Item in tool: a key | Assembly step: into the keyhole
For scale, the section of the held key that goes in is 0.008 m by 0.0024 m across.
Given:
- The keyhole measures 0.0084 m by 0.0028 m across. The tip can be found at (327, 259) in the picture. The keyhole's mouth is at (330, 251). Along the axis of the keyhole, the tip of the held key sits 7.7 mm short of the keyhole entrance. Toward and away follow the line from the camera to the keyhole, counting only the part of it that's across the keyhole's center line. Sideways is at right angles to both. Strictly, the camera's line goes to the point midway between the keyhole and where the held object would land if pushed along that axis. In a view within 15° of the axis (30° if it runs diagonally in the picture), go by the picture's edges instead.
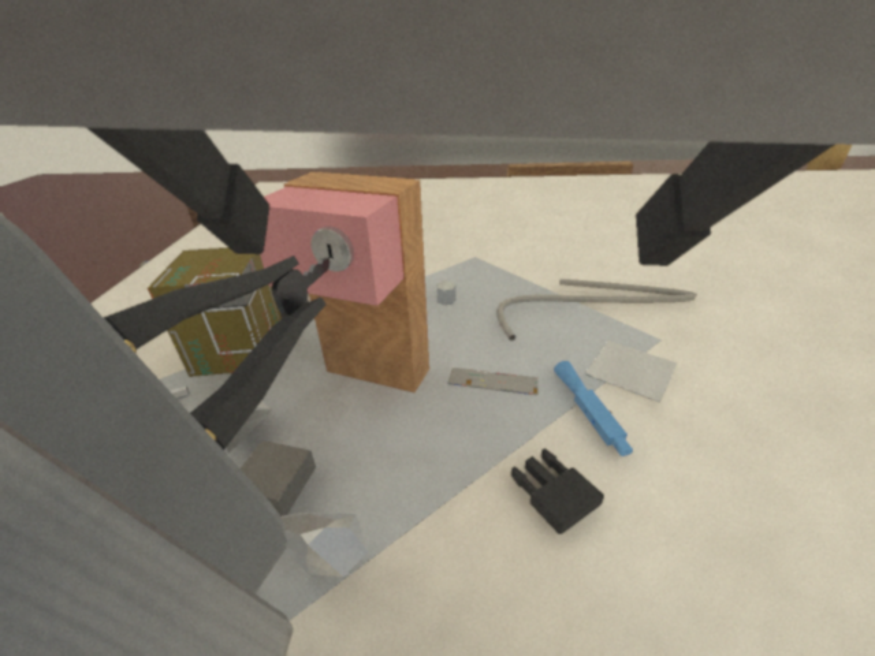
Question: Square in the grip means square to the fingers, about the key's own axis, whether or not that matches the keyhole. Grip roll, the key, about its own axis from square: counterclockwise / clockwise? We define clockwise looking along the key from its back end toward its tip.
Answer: Clockwise
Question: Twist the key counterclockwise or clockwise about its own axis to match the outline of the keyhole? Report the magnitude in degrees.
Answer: Unclear from this view: somewhere between 27° clockwise and 2° counterclockwise. I'd look again from closer, or from another side.
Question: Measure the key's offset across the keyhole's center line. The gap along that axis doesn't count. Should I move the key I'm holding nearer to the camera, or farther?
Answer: I should move it farther.
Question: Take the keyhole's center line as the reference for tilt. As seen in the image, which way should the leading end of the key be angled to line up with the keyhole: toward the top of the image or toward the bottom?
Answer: bottom
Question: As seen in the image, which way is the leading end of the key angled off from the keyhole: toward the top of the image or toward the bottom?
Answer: top
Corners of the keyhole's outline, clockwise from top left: (326, 243), (330, 244), (333, 258), (329, 258)
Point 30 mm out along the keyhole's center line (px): (295, 275)
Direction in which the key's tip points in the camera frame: [0.34, -0.59, 0.73]
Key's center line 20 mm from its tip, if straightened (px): (304, 276)
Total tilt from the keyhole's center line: 3°
